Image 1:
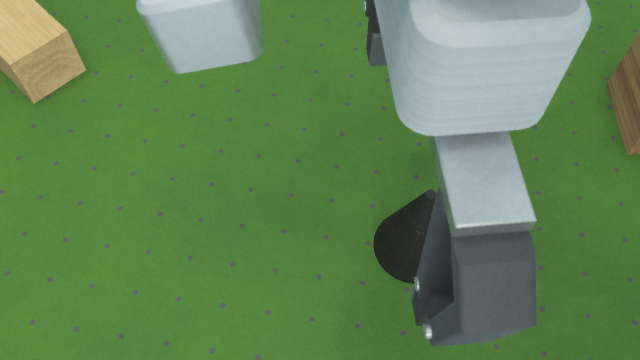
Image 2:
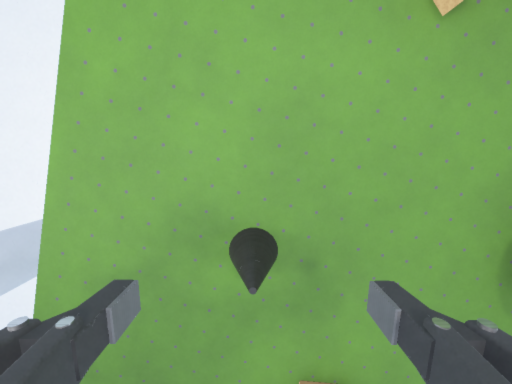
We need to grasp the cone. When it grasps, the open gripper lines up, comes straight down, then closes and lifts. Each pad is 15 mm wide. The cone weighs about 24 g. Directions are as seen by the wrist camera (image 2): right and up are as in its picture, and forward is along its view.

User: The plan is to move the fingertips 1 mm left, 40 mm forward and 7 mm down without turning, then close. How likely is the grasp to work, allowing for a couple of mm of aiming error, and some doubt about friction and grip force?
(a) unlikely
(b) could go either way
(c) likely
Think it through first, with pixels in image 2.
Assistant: Open fingertips: [172, 275] and [333, 276]
Their height above the table: 38 mm
Way in: clear.
The fingers overlap it by 15 mm from their tips.
Width at the pads: 14 mm
Once gripped, the pads press on it about 20° from head-on.
Weight: about 24 g
Center of mass: [253, 259], 0 mm horizontally from the middle of where it's gripped
The pads can hold that.
Answer: c

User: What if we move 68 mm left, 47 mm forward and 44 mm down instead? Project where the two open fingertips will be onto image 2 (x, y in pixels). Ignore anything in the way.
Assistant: [79, 324] and [233, 325]

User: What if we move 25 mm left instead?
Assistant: [85, 294] and [313, 295]

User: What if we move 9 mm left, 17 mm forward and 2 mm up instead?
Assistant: [140, 275] and [333, 275]

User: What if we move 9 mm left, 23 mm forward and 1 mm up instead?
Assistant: [146, 274] and [329, 274]

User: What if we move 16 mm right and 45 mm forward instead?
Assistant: [200, 262] and [355, 263]

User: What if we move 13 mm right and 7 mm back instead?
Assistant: [161, 302] and [406, 303]

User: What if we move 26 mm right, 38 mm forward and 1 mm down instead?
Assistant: [212, 267] and [375, 268]
